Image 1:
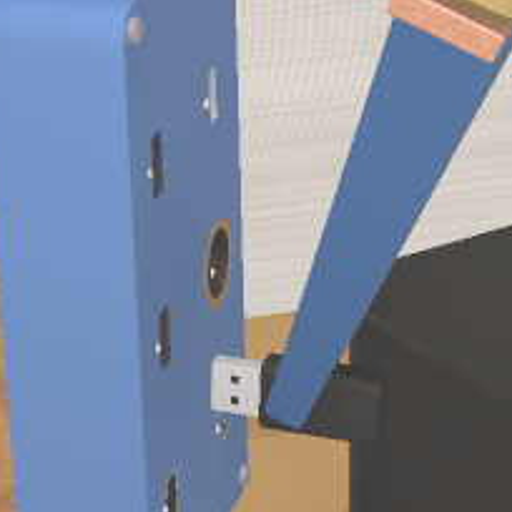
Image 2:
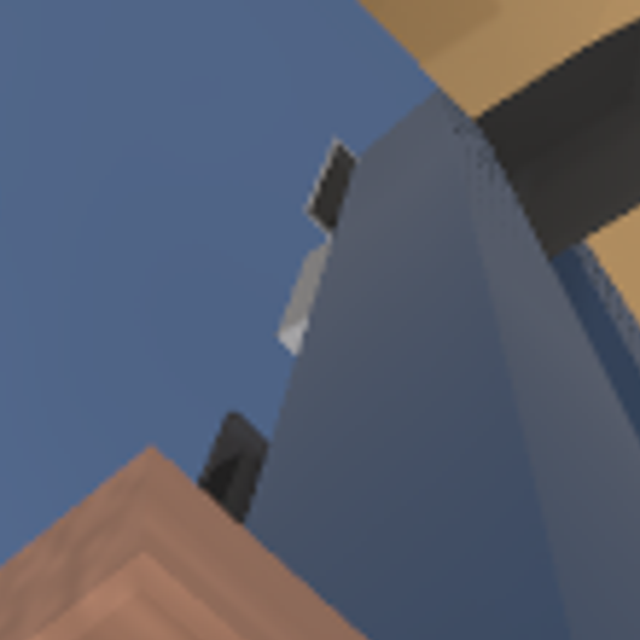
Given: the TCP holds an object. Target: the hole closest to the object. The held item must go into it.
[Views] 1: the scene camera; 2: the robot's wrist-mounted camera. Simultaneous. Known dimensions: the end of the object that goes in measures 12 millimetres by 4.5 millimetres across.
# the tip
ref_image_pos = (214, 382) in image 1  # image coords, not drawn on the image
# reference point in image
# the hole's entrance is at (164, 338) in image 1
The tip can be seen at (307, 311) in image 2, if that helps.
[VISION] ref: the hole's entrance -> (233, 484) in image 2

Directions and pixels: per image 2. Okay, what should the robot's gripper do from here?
Tilt the object's rear end 2.5° to the near side, pivoting on its tip. Shift the object 10 mm toward the bottom of the picture and 9 mm to the near side. Then slide it straight in.
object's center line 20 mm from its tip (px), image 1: (298, 395)
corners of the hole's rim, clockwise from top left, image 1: (167, 307), (169, 358), (162, 368), (160, 317)
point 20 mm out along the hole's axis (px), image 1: (249, 347)
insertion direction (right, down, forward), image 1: [-0.96, -0.15, 0.25]
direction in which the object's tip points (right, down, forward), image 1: [-0.96, -0.19, 0.23]
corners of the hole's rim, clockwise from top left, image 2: (232, 415), (272, 452), (233, 554), (191, 517)
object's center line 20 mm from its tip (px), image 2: (480, 206)
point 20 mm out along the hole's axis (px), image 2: (399, 397)
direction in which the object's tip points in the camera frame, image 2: [-0.70, 0.48, 0.52]
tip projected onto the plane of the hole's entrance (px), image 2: (232, 354)
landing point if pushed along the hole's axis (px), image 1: (173, 377)
